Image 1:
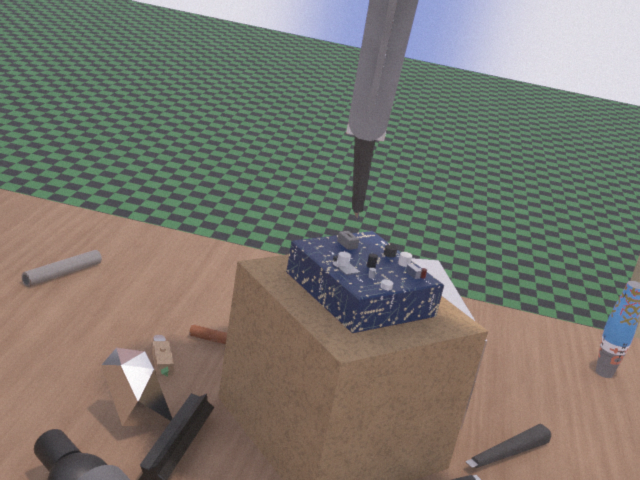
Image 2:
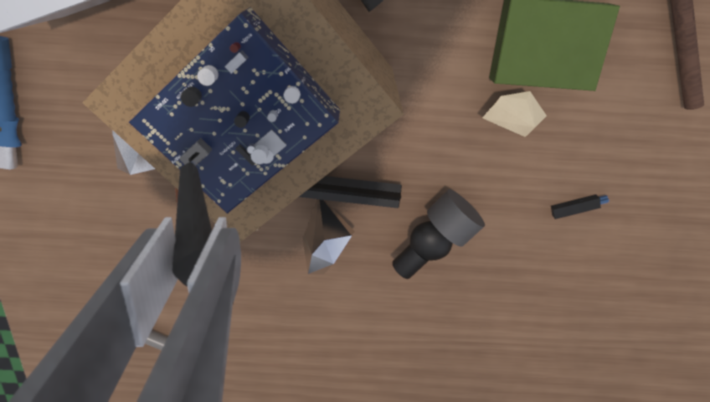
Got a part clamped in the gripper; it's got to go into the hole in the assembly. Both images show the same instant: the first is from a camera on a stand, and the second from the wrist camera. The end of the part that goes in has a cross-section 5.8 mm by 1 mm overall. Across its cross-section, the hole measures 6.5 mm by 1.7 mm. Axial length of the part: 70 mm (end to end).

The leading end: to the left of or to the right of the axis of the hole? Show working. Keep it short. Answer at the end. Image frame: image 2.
Leading end at [188, 164], hole at [193, 156]
Gap along the axis ≈ 13.6 mm
Pushed straight in, it lands at [198, 152]
Its miss has a component of 5.5 px right
Scale that way ≈ 2.36 px/mm
Offset = 5.5 / 2.36 = 2.3 mm
Final answer: Right
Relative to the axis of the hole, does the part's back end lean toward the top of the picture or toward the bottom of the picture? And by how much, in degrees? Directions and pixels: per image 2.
Down, 4°
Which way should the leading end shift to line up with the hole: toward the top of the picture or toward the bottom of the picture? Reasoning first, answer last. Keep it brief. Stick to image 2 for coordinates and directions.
Leading end at [188, 164], hole at [193, 156]
Gap along the axis ≈ 13.6 mm
Pushed straight in, it lands at [198, 152]
Its miss has a component of 4.7 px toward the top of the picture
Scale that way ≈ 2.23 px/mm
Offset = 4.7 / 2.23 = 2.1 mm
Final answer: Down
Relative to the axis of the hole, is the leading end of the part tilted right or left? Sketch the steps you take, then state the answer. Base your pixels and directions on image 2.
Leading end at [188, 164]
50 mm back along its center line: [193, 232]
If it were straight, that would be at [139, 227]
The difference has a component of 49.5 px right
At about 3.18 px/mm, that's 49.5 / 3.18 = 15.6 mm
Its back end leans asin(15.6 / 50) = 18° that way, so its leading end points left
Final answer: Left
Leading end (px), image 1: [356, 215]
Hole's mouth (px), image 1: [349, 235]
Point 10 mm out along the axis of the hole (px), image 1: [352, 219]
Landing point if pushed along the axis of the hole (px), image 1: [352, 237]
